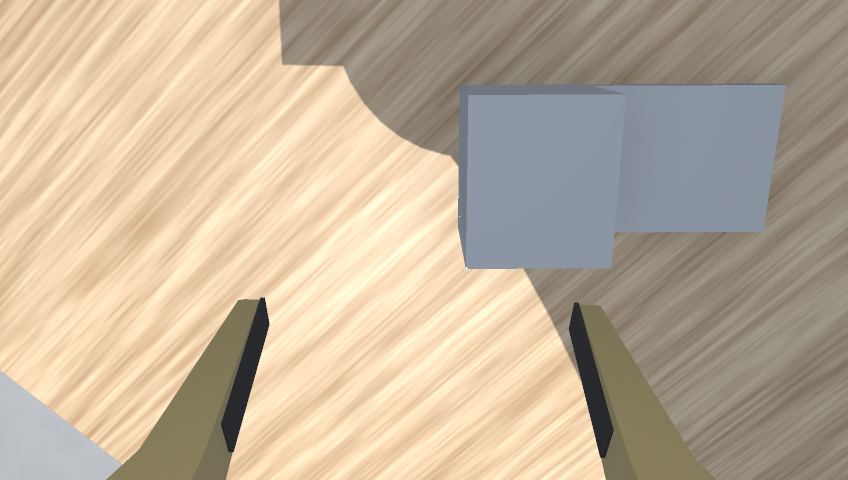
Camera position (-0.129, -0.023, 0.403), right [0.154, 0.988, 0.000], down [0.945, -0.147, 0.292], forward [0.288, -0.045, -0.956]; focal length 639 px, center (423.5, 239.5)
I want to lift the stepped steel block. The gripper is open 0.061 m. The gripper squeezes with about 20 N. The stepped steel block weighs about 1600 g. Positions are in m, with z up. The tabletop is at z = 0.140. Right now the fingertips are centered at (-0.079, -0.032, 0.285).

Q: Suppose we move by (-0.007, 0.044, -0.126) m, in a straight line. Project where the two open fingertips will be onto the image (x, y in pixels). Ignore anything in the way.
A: (453, 147) and (612, 150)

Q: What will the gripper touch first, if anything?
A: The stepped steel block
